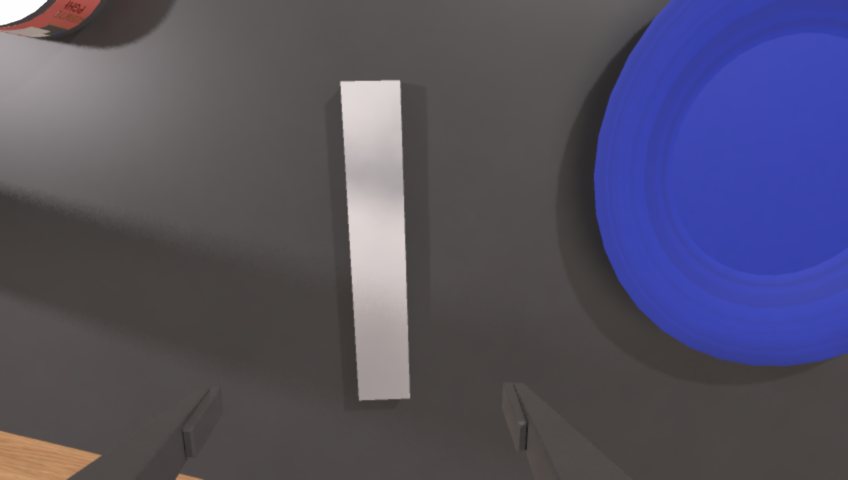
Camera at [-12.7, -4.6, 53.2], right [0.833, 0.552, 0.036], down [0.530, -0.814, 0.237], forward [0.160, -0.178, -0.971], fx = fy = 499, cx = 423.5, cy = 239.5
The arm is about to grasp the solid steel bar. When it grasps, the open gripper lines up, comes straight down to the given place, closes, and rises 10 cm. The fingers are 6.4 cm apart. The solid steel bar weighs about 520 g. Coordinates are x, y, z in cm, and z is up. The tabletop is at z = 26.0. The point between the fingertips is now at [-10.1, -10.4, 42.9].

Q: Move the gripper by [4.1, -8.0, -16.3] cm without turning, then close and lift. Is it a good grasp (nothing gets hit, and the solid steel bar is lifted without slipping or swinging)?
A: No.
